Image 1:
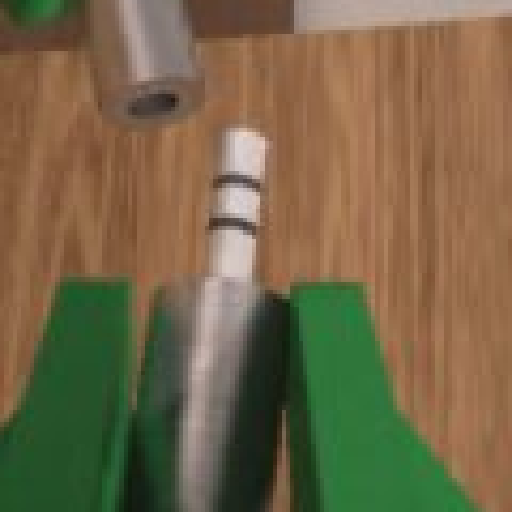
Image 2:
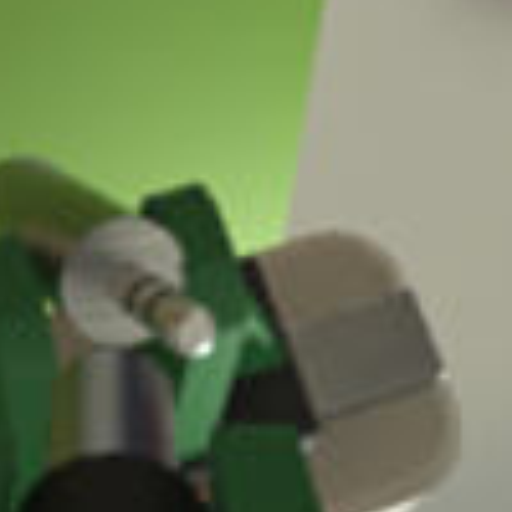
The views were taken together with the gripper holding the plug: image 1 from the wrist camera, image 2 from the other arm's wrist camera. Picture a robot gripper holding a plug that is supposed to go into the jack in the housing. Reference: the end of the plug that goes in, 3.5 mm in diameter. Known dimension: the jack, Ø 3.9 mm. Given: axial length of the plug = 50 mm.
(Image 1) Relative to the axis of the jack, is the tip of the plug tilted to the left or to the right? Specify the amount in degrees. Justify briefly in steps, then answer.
Tip at [243, 136]
20 mm back along its center line: [212, 386]
If it were straight, that would be at [314, 386]
The difference has a component of 98.1 px to the left
At about 14.65 px/mm, that's 98.1 / 14.65 = 6.7 mm
Its tail end leans asin(6.7 / 20) = 20° that way, so its tip points to the right
Answer: 20 degrees right
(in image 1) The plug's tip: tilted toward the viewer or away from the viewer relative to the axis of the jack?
away
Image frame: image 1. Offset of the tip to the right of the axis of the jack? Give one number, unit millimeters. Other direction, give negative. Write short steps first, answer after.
Tip at [243, 136], jack at [153, 105]
Gap along the axis ≈ 2.9 mm
Pushed straight in, it lands at [234, 103]
Its miss has a component of 78.5 px to the right
Scale that way ≈ 13.27 px/mm
Offset = 78.5 / 13.27 = 5.9 mm
Answer: 5.9
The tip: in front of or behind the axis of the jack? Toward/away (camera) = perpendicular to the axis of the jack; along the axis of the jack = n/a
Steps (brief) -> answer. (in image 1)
Image 1: tip at [243, 136], jack at [153, 105]
Image 2: tip at [195, 333], jack at [111, 402]
Let g be the gap along the axis, d the offset away from image 1's camera, and s the offset to the right in image 1
s ≈ 5.9 mm
In image 1 it looks 3.9 mm out along the axis: 0.89 g + 0.45 d - 0.02 s = 3.9
In image 2 it looks 4.6 mm out along the axis: 0.49 g + 0.87 d + 0.06 s = 4.6
Solving: g = 2.9 mm, d = 3.3 mm
Answer: behind
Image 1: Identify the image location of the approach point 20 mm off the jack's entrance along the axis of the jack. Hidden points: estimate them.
[217, 359]
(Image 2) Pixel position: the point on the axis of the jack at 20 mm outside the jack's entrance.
[109, 279]
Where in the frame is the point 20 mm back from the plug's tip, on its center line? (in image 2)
[99, 264]
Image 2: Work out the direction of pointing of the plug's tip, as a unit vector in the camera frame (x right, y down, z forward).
[0.30, 0.06, -0.95]
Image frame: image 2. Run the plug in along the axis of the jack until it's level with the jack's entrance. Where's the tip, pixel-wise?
[197, 353]
